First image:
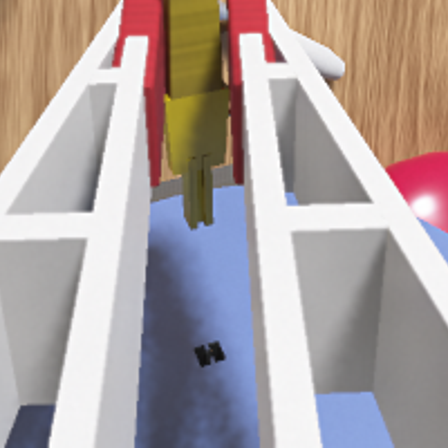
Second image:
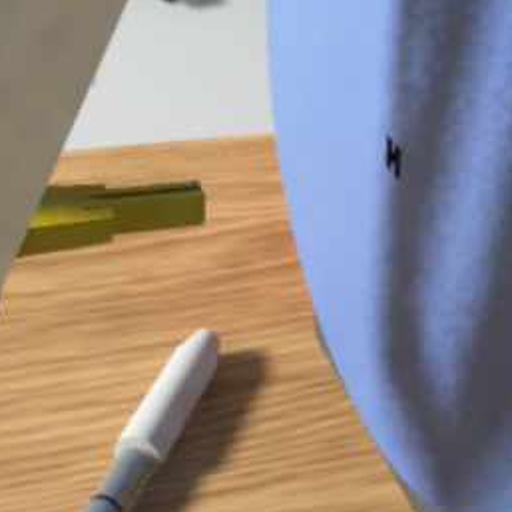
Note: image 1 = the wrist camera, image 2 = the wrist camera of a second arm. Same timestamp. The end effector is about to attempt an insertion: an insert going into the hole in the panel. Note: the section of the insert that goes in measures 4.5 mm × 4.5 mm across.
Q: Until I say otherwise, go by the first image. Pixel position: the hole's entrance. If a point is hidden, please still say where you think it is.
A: [209, 353]
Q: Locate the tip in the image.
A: [198, 220]
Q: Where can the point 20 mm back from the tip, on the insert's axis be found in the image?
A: [195, 128]
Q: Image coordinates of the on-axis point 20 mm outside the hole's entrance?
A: [201, 265]
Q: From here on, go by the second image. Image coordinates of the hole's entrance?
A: [393, 158]
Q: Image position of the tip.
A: [201, 202]
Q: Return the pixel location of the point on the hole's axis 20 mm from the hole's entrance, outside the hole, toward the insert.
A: [261, 181]
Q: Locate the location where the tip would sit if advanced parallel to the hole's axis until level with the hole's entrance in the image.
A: [390, 168]
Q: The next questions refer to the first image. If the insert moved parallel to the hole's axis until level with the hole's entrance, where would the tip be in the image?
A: [210, 344]
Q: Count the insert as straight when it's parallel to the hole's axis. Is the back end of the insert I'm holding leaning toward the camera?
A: Yes.
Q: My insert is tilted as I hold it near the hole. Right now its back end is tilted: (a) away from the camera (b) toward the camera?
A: b
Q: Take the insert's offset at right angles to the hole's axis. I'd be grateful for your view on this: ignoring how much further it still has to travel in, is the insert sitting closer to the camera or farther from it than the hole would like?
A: farther
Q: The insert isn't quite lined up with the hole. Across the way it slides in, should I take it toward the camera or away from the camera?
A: toward
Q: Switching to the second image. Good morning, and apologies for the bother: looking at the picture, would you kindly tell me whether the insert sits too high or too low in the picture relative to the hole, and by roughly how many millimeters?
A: Too low, by 1.4 mm
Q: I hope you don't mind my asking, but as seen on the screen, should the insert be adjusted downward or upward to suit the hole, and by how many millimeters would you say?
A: Upward, 1.4 mm
